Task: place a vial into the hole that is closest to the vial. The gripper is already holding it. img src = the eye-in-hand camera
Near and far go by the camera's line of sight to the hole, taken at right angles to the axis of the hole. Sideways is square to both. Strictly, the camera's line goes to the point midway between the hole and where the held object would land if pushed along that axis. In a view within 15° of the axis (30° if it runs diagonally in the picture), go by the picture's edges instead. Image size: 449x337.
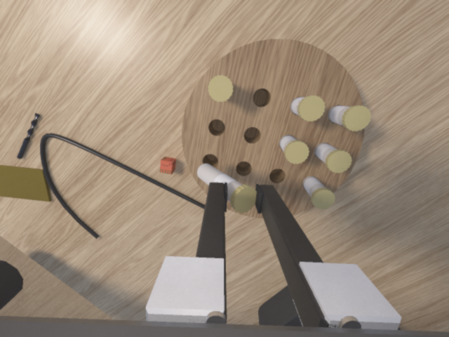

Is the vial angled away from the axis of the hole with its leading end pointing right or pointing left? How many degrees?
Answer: Left, 31°
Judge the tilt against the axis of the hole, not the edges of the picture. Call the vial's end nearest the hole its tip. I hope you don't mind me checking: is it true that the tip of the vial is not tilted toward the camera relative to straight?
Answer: Yes
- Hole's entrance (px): [210, 161]
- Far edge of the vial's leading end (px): [202, 178]
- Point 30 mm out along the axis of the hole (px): [206, 170]
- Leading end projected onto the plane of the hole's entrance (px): [208, 162]
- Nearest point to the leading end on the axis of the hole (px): [206, 170]
